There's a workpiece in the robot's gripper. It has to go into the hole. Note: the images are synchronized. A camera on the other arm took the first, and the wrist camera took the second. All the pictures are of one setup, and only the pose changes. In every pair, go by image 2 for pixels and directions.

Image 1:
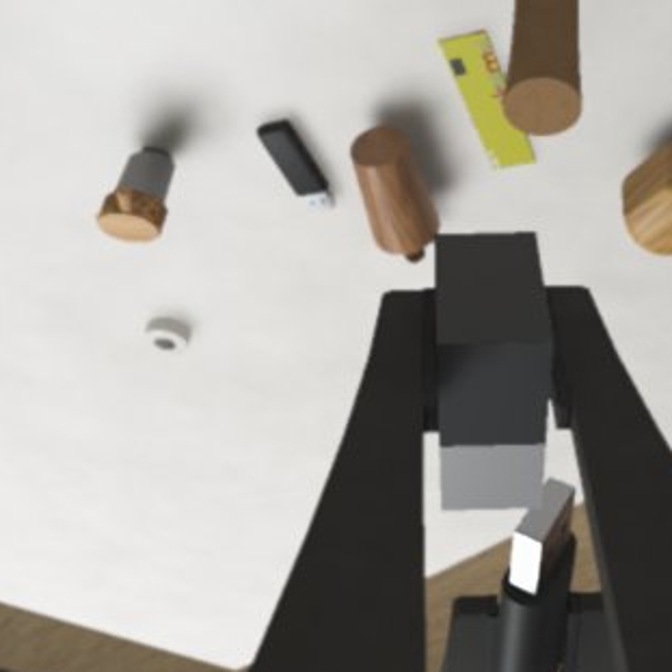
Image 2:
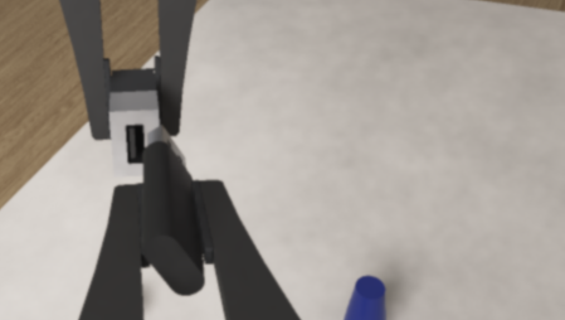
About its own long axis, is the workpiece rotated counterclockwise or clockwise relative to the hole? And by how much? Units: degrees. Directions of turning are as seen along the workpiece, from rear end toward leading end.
counterclockwise, 31 degrees

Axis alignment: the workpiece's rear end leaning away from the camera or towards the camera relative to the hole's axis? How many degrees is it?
towards, 2 degrees

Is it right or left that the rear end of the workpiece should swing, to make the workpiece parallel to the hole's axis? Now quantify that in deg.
right, 2 degrees

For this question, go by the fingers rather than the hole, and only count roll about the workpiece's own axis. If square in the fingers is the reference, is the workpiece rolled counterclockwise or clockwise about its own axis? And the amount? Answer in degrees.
counterclockwise, 31 degrees

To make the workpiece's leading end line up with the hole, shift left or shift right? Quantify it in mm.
left, 8.6 mm
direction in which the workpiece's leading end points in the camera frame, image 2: [0.01, -0.45, 0.90]

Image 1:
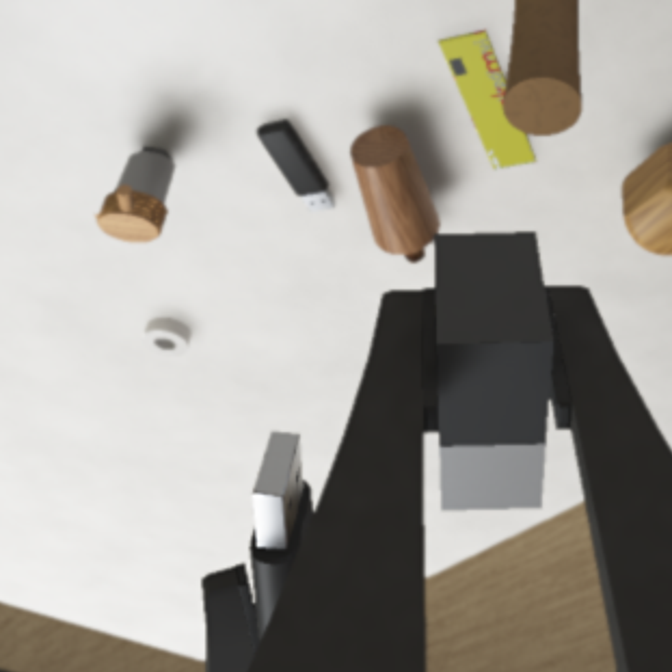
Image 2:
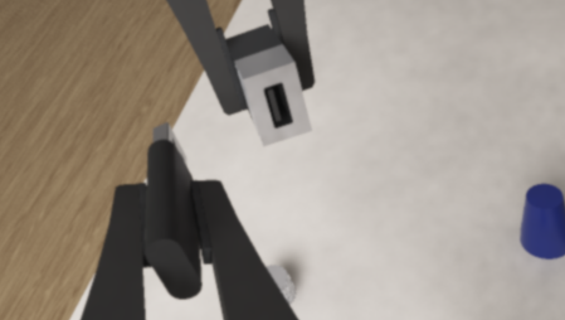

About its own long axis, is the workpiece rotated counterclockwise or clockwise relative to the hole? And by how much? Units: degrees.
counterclockwise, 7 degrees

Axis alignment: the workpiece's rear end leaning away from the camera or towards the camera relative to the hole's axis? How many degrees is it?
towards, 1 degree

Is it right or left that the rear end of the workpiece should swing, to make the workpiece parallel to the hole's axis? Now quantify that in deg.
right, 3 degrees

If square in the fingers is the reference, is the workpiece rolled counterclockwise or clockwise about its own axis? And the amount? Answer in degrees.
counterclockwise, 24 degrees

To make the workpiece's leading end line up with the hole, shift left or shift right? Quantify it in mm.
right, 30.1 mm
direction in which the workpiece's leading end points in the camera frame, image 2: [0.03, -0.47, 0.88]

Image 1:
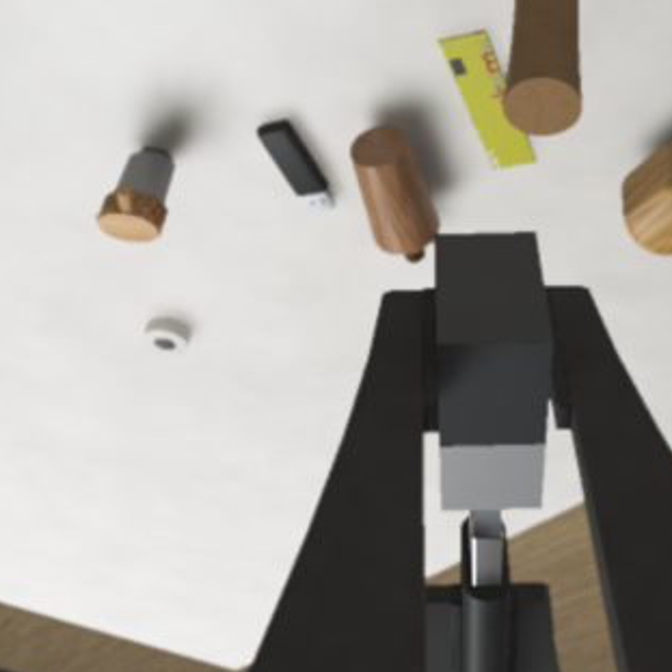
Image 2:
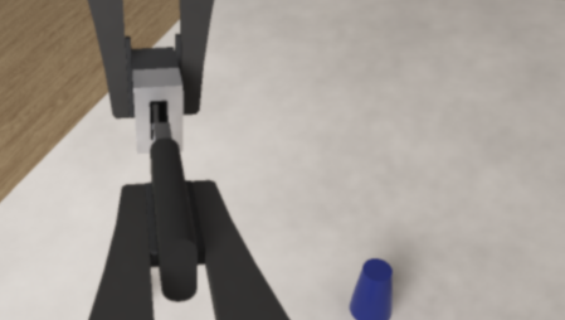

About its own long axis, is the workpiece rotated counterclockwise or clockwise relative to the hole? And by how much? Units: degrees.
0 degrees

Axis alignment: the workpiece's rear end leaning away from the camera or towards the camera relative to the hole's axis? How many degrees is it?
0 degrees

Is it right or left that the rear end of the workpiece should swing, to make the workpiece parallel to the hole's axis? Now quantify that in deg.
0 degrees

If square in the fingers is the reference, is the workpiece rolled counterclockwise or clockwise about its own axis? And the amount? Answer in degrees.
0 degrees

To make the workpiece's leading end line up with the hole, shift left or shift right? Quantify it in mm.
0.0 mm
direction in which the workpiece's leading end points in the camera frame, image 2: [-0.03, -0.48, 0.88]
